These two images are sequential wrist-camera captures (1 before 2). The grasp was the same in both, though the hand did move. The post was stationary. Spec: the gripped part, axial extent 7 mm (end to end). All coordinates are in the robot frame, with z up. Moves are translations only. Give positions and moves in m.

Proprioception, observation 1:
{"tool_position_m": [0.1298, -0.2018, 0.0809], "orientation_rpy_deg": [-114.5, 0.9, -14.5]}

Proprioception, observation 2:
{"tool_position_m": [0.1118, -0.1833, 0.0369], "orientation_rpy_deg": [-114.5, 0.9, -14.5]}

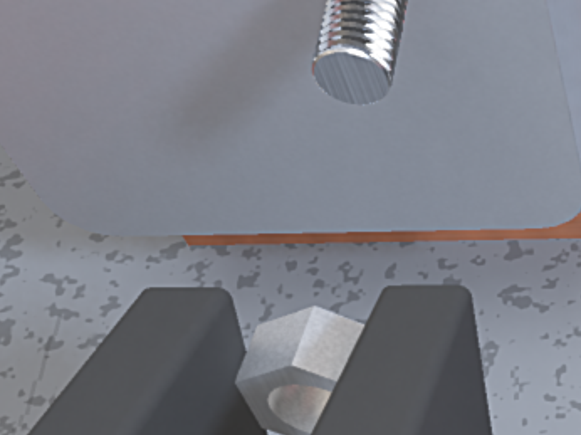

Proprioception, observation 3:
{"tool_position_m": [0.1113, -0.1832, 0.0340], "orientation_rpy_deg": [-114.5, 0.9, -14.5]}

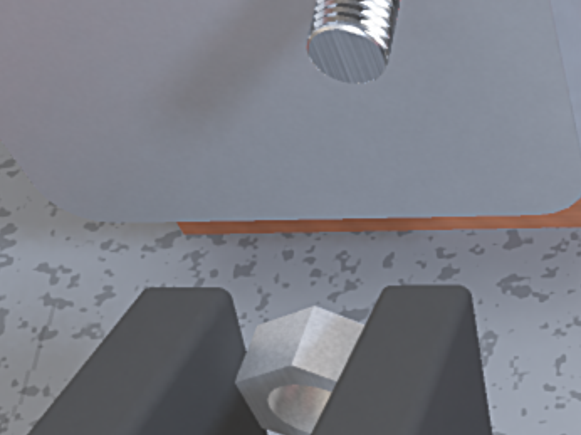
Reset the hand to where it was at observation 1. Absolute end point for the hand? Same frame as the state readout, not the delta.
[0.1298, -0.2018, 0.0809]
